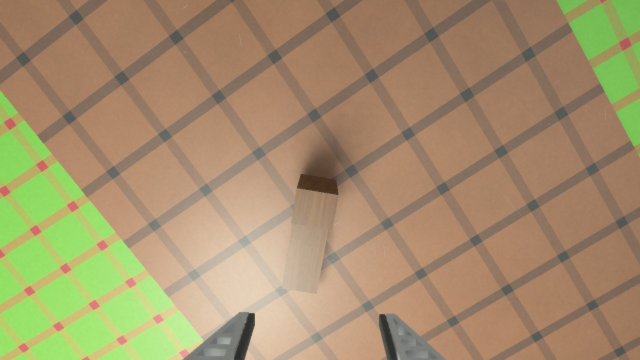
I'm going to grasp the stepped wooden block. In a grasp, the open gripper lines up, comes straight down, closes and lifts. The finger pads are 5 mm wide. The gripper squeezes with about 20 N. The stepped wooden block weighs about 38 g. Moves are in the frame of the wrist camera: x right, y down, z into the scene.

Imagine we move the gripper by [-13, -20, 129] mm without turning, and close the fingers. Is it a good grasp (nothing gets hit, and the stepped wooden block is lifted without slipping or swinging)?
No.
